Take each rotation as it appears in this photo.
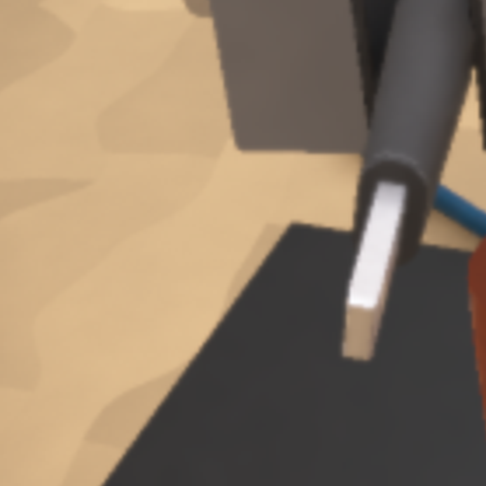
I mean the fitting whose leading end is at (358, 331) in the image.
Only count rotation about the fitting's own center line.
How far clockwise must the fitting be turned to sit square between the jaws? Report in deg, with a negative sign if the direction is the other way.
-13

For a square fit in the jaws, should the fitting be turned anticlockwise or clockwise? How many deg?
13 deg anticlockwise
